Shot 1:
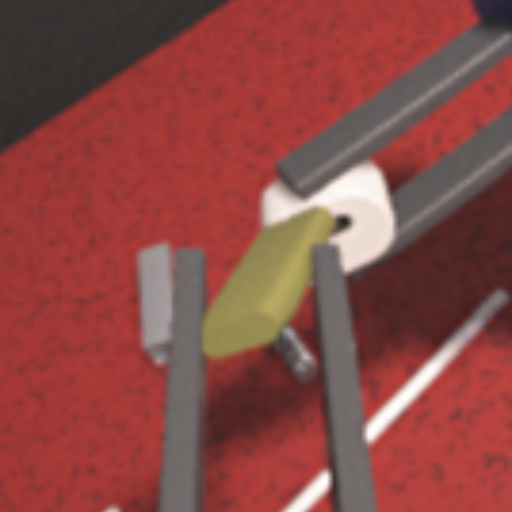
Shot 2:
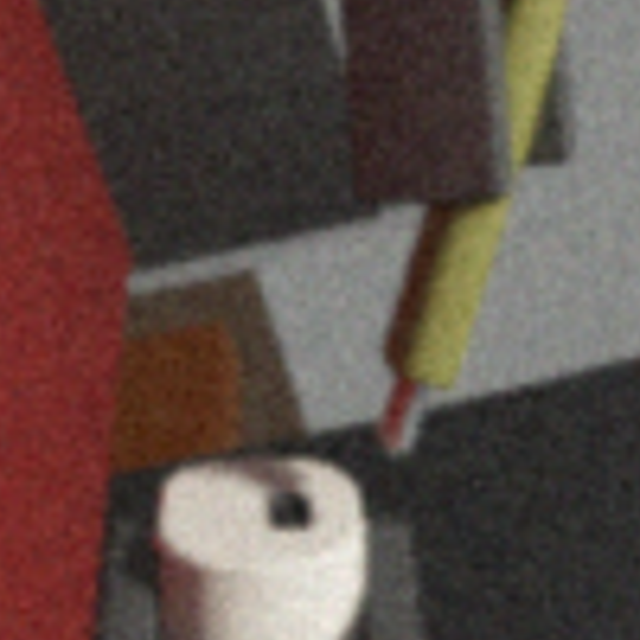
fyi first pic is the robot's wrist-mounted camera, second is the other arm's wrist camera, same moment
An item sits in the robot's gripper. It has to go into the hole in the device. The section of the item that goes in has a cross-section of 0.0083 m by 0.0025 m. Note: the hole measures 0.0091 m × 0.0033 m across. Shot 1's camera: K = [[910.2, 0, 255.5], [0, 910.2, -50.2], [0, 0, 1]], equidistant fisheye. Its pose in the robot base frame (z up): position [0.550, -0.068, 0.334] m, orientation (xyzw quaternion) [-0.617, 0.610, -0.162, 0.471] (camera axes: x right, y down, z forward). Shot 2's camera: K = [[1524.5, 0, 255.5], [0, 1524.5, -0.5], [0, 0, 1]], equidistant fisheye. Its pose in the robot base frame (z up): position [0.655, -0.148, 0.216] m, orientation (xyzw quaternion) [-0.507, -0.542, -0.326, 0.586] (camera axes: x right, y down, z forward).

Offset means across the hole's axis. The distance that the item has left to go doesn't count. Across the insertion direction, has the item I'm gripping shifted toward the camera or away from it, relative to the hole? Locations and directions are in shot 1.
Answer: It has shifted toward the camera.
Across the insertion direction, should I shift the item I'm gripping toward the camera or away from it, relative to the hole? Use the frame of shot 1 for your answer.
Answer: I should shift it away from the camera.
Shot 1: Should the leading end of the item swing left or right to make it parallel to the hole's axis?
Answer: Left
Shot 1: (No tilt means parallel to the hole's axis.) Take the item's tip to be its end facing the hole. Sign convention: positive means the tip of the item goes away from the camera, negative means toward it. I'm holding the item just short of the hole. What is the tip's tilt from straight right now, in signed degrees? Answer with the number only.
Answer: 14
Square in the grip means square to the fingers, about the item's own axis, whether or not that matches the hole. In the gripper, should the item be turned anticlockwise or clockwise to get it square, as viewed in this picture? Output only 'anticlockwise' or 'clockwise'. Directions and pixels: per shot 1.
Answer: clockwise
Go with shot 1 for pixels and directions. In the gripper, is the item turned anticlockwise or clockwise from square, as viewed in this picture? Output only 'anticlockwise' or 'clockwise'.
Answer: anticlockwise
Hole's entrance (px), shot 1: (329, 228)
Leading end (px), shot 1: (306, 214)
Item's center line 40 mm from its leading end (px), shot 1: (251, 309)
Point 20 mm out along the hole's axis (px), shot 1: (338, 289)
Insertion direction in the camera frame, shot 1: [-0.02, -0.31, 0.95]
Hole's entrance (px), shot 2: (290, 511)
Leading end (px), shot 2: (392, 443)
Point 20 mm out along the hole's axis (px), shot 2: (288, 312)
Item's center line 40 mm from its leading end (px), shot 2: (513, 43)
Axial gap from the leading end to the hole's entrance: 6.5 mm
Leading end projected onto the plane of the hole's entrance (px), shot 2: (391, 505)
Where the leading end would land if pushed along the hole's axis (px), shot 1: (304, 196)
